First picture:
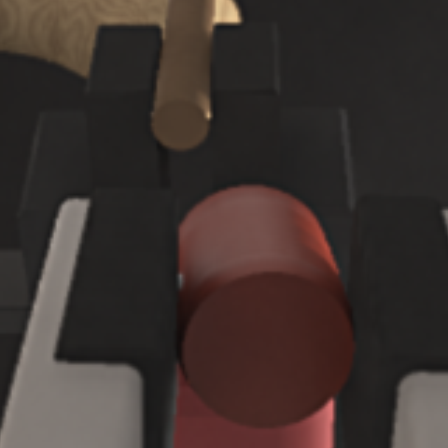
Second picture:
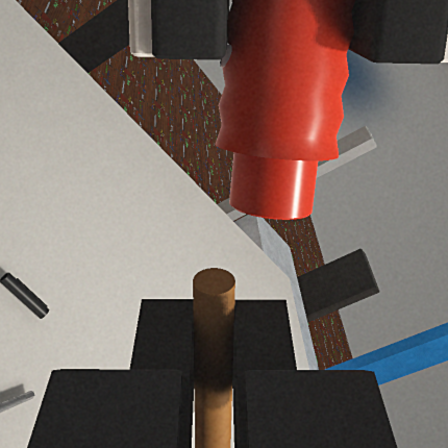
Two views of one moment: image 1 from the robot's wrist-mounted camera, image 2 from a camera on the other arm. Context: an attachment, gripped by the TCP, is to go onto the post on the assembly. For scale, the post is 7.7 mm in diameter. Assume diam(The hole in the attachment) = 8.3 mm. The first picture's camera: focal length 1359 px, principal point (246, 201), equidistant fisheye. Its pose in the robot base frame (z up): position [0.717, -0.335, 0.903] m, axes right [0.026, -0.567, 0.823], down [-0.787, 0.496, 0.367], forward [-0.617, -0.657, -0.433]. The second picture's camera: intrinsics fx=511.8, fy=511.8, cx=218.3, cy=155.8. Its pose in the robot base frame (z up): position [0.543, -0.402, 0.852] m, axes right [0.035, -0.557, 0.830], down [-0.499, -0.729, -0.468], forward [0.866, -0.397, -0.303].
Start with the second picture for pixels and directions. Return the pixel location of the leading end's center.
(270, 208)
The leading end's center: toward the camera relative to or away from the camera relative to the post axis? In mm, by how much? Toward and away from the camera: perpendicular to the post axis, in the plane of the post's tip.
toward, 5.4 mm
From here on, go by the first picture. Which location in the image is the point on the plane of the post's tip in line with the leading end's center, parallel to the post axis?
(244, 162)
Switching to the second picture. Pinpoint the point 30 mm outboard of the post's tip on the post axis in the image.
(215, 124)
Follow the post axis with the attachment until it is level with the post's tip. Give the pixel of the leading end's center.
(264, 302)
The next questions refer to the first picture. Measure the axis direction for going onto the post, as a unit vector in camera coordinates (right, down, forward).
[0.00, -0.53, 0.85]
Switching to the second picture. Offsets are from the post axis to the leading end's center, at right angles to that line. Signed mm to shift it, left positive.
9.0 mm
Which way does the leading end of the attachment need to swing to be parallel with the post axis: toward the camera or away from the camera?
away
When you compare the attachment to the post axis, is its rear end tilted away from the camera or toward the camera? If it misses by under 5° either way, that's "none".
away
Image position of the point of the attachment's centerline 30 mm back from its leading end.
(290, 9)
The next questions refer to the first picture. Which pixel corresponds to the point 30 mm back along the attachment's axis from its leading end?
(263, 328)
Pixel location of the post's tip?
(180, 124)
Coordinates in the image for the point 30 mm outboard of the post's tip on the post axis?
(168, 249)
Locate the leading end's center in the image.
(244, 236)
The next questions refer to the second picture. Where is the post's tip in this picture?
(214, 280)
